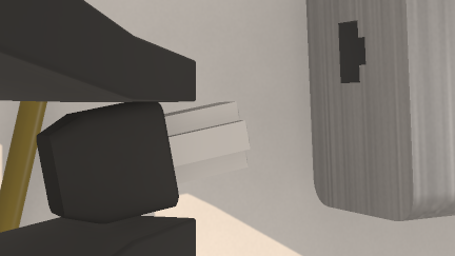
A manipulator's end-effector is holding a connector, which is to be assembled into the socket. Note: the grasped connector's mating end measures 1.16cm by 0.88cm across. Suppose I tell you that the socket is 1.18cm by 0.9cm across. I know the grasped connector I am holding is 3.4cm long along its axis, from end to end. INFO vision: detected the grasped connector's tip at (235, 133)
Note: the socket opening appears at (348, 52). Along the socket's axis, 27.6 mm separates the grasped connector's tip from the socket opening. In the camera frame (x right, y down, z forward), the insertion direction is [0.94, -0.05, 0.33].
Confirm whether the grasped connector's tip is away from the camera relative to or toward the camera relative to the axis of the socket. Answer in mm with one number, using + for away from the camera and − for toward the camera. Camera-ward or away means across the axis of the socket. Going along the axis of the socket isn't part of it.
-5.7
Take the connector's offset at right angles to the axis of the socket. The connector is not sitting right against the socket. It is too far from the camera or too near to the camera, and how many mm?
Too near to the camera, by 5.7 mm.
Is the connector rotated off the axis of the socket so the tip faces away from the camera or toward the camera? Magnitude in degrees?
away, 0.6 degrees
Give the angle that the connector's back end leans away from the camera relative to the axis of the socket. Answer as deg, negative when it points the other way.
-0.6
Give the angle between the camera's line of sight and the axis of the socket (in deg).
57.8 degrees
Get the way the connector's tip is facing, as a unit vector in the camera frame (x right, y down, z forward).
[0.92, -0.19, 0.33]
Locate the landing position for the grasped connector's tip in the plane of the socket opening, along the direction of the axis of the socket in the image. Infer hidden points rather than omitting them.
(369, 124)
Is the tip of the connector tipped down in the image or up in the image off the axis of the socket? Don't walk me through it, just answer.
up
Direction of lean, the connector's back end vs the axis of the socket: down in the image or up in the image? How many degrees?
down, 8.1 degrees
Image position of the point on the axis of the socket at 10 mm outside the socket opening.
(303, 53)
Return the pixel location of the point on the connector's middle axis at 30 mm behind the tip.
(73, 170)
